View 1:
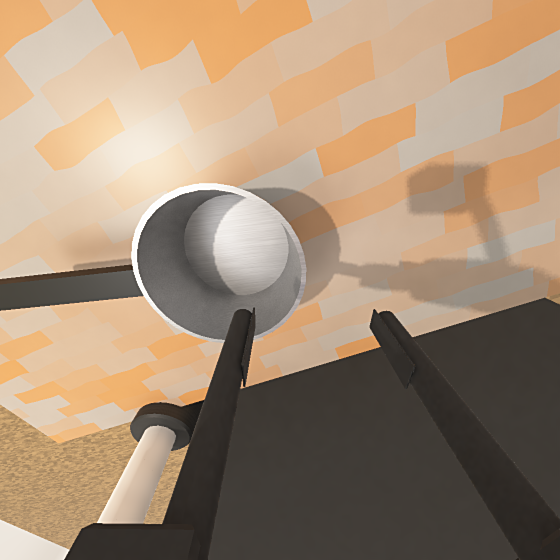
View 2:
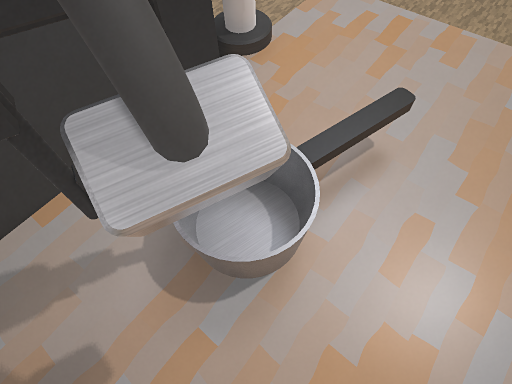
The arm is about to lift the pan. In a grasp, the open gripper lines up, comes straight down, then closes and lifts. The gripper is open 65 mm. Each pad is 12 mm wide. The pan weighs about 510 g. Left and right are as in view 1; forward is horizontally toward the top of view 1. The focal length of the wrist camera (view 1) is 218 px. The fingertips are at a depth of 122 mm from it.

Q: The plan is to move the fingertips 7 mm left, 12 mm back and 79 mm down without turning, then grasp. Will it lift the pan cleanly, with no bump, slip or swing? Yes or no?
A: No

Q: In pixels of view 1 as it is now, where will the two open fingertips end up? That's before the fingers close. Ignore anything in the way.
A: [257, 277] and [328, 278]

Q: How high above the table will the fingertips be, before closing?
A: 29 mm
